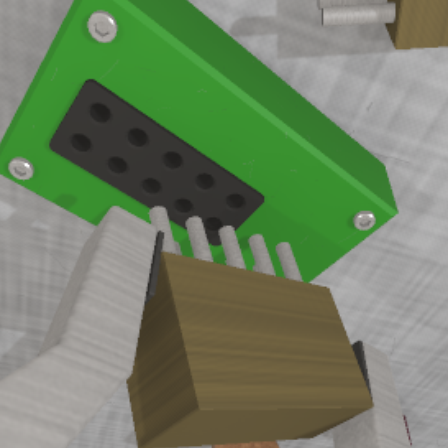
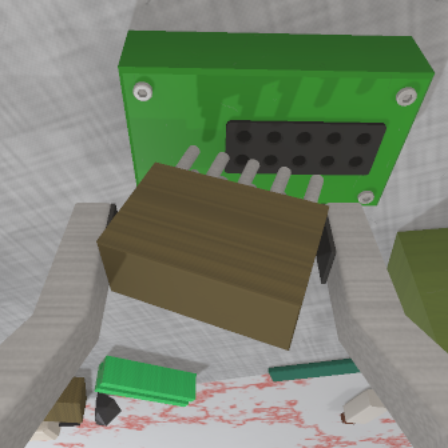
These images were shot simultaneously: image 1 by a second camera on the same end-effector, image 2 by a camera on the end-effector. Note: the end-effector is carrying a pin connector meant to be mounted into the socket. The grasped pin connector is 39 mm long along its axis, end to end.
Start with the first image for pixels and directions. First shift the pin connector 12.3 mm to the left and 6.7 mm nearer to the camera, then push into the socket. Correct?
No. Tilt the pin connector's back end 17° to the left and 11° nearer to the camera, pivoting on its leading end. Then make that move, and push it straight in.
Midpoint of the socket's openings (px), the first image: x=161, y=175
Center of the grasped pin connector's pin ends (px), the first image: x=214, y=242
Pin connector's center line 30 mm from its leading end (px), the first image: x=253, y=377
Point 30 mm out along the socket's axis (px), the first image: x=142, y=279
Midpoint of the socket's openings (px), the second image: x=301, y=150
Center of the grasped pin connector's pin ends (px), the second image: x=252, y=176
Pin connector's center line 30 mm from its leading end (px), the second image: x=210, y=263
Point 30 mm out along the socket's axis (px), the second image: x=319, y=235
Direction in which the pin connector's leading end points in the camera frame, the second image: [0.35, -0.68, 0.64]
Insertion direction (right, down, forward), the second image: [0.00, -0.75, 0.66]
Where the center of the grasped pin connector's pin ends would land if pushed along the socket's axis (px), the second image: x=250, y=150
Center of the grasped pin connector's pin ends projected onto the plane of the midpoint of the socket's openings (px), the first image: x=216, y=209
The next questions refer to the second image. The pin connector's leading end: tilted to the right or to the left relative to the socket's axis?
Right
